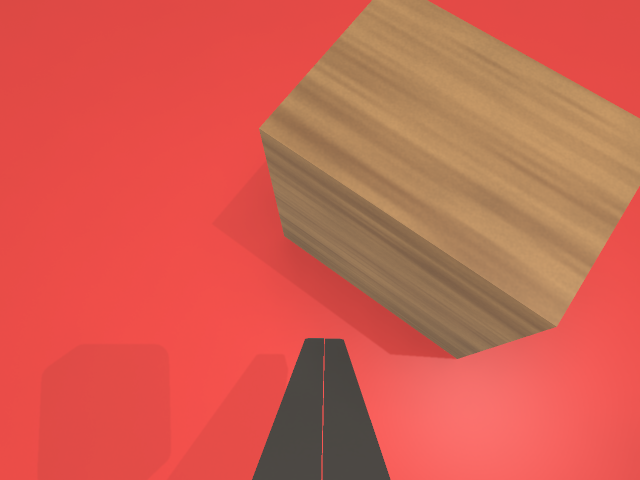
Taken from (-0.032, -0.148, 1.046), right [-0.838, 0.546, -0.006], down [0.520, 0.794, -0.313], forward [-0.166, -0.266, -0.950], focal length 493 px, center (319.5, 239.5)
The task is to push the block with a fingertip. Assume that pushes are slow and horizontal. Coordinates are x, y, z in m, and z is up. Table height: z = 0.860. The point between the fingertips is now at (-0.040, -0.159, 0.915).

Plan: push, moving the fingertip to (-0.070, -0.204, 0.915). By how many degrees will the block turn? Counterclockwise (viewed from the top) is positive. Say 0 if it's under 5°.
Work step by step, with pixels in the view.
The push goes from (324, 346) to (327, 159).
In the view, it goes mostly up.
The center of mass is at (428, 198). Projected to the push's height, it's at (438, 178).
The push's line passes left of the center of mass.
Pushing up, left of the center of mass, turns it clockwise.
Answer: -22
